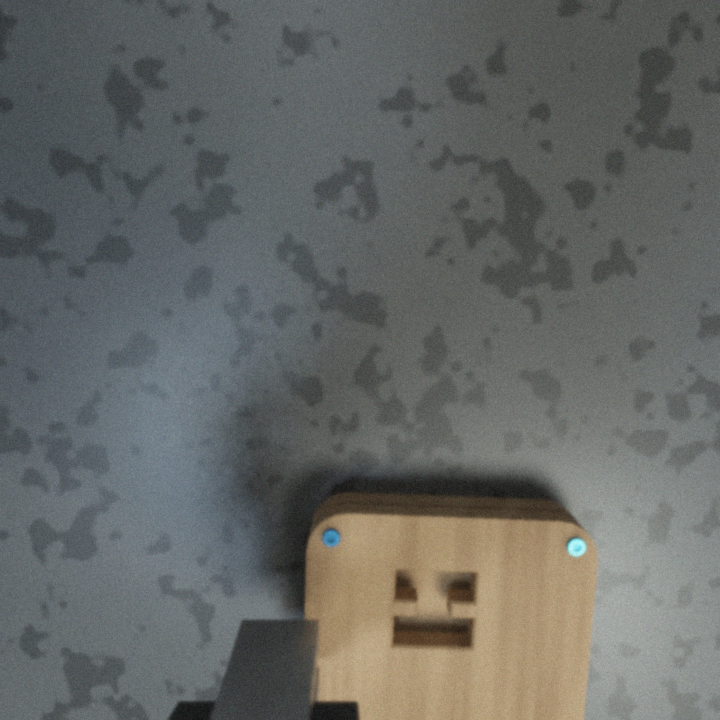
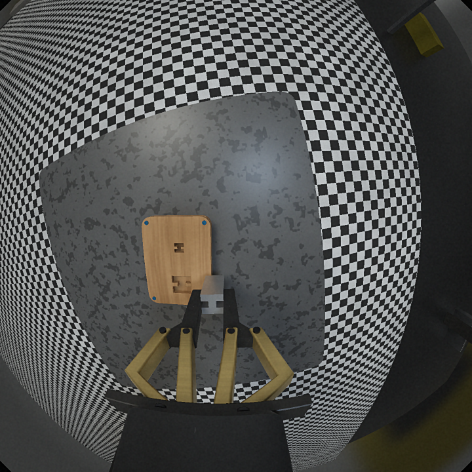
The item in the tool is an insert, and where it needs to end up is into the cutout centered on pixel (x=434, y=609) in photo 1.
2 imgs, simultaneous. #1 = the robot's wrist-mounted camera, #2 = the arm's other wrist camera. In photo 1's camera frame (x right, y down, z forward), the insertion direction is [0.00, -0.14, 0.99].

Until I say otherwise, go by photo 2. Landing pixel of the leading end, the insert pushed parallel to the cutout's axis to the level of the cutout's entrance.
(215, 279)
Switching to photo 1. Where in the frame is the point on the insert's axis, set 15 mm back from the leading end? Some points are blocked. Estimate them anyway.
(272, 698)
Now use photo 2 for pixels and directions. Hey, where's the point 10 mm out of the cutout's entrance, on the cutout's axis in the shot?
(179, 289)
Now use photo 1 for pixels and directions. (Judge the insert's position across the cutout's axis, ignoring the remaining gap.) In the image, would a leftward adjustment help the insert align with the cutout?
No
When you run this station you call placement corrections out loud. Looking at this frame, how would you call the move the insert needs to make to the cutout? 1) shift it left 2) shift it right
2
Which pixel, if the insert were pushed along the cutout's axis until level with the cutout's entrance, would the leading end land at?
(285, 632)
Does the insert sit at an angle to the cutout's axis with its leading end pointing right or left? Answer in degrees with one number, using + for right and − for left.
0
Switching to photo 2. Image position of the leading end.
(215, 283)
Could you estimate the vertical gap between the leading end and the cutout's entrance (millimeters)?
9.4
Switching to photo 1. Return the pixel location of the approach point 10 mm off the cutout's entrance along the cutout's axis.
(439, 632)
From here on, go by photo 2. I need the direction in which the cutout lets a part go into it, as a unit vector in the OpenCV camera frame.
[-0.04, -0.19, 0.98]
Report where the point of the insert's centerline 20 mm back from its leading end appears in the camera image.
(213, 293)
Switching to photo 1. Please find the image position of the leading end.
(281, 654)
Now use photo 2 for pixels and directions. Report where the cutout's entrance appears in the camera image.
(181, 285)
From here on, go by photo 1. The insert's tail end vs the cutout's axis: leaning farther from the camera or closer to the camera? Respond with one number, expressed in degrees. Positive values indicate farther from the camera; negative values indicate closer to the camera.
+1
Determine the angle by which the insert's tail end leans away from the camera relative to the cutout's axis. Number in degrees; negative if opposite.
+1
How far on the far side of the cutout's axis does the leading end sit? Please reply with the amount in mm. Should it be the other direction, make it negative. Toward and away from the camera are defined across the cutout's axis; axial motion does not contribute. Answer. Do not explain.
+5.6
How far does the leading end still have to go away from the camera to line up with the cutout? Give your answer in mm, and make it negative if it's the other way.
-5.6
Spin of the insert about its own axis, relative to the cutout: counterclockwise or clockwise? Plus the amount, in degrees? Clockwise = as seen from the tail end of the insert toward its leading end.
2° counterclockwise
